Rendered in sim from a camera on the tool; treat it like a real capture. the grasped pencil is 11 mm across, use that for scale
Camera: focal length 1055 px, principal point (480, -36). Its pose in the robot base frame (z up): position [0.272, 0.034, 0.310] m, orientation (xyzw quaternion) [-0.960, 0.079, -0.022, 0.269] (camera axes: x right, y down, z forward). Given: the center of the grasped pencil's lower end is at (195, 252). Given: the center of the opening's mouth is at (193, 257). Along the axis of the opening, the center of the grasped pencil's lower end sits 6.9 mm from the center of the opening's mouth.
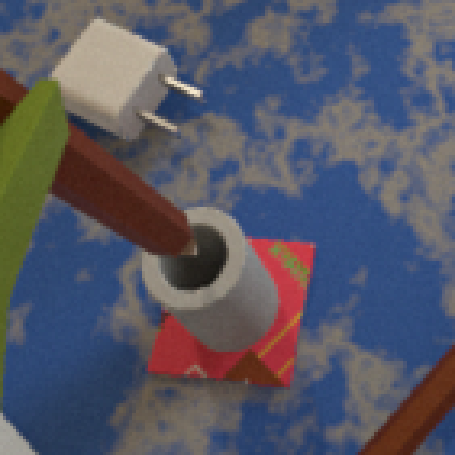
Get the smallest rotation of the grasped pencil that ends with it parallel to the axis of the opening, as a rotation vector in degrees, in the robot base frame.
[-5, 3, 0]
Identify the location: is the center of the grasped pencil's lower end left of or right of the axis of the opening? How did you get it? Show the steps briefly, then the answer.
Lower end at (195, 252), opening at (193, 257)
Gap along the axis ≈ 6.9 mm
Pushed straight in, it lands at (201, 260)
Its miss has a component of 8.7 px right
Scale that way ≈ 4.09 px/mm
Offset = 8.7 / 4.09 = 2.1 mm
=> right
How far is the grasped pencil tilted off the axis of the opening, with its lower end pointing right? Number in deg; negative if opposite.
+2
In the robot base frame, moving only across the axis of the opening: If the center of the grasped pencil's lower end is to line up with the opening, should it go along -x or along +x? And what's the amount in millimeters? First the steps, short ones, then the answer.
Move right ≈ -2.1 mm, along [0.99, -0.16, 0.00]
Move down in the image ≈ -0.8 mm, along [-0.16, -0.99, 0.00]
x: -2.1 × 0.99 + -0.8 × -0.16 = -2.0 mm
=> 2.0 mm -x
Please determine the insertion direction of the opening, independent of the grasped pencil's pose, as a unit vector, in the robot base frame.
[0.00, 0.00, -1.00]
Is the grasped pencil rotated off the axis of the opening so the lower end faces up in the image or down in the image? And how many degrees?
5° up
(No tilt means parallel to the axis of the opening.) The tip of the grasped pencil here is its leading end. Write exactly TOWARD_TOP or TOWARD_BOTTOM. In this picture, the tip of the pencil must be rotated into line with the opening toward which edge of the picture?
TOWARD_BOTTOM
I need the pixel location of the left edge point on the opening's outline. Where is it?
(159, 257)
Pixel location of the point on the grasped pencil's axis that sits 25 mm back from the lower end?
(163, 230)
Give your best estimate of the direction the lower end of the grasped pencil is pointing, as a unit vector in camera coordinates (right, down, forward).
[0.03, 0.44, 0.90]
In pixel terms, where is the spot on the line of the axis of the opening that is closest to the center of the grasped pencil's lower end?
(186, 249)
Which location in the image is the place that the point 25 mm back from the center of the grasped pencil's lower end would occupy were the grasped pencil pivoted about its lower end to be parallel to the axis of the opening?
(168, 219)
